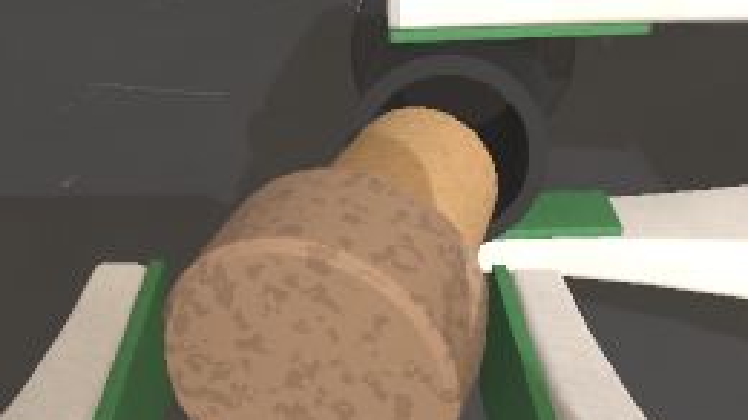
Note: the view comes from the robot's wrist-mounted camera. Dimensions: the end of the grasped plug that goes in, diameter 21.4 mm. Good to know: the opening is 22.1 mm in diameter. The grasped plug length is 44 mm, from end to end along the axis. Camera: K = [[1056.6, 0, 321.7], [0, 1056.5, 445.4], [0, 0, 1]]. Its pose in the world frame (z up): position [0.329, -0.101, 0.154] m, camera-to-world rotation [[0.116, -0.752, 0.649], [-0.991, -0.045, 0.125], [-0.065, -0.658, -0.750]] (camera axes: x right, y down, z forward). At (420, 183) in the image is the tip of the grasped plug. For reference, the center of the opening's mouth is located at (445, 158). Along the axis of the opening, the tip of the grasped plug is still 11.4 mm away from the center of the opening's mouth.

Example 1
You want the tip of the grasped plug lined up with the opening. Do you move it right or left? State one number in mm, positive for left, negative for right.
-2.6
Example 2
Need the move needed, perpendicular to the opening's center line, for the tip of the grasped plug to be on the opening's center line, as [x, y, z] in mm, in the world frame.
[-0.3, -2.5, -1.1]
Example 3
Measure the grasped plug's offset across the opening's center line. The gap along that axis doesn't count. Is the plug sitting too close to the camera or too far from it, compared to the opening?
Too close
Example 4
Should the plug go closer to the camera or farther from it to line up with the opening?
Farther
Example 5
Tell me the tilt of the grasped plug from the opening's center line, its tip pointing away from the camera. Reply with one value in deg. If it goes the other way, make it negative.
-5
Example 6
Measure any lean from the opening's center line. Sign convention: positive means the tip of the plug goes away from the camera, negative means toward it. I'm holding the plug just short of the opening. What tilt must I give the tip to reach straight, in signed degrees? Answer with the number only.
5
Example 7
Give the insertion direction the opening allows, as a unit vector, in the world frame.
[0.98, -0.02, -0.22]
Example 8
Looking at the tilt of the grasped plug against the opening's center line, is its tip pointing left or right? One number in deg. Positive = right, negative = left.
10
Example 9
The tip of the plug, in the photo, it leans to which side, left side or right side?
right
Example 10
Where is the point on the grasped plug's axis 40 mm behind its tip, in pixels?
(314, 362)
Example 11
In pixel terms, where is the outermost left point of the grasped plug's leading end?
(347, 165)
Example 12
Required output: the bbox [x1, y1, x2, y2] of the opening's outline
[363, 75, 529, 234]
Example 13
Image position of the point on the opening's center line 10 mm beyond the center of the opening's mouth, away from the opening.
(441, 188)
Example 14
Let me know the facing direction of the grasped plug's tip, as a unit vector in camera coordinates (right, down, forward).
[0.32, -0.61, 0.72]
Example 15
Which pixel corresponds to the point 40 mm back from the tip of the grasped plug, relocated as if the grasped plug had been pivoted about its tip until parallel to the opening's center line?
(388, 349)
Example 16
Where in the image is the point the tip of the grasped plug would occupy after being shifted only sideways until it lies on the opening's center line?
(440, 192)
